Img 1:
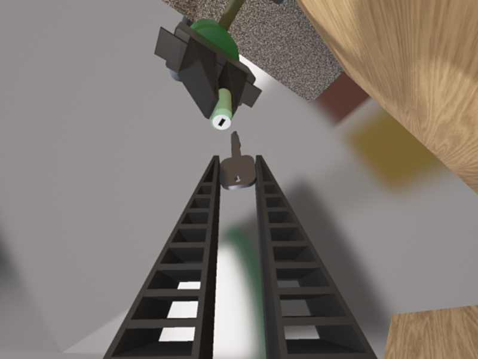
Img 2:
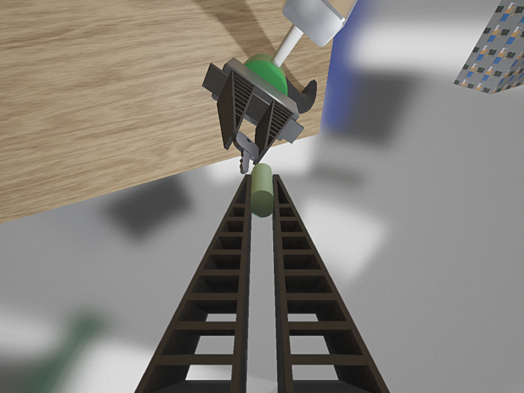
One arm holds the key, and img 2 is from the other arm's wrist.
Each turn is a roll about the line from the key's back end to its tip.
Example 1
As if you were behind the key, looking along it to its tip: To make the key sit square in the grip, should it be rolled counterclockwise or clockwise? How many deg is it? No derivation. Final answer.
11 deg clockwise
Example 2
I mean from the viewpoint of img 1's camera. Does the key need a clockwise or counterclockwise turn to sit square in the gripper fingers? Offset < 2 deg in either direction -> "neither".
clockwise
